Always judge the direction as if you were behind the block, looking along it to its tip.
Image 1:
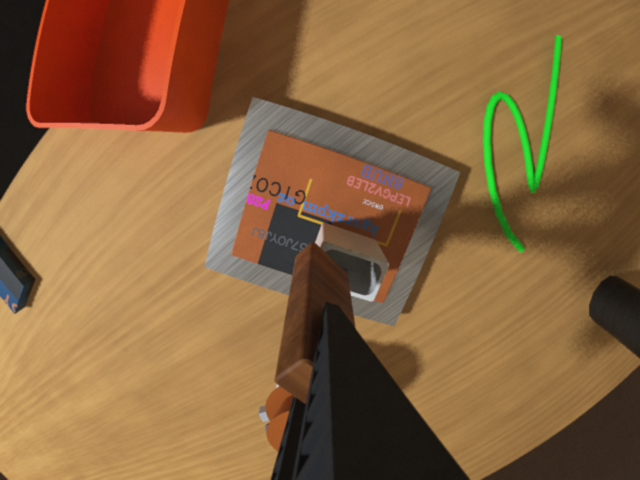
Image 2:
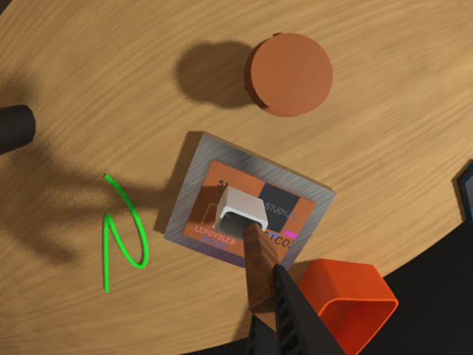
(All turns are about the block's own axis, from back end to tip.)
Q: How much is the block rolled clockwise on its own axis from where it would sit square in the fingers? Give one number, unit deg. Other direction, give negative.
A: 27
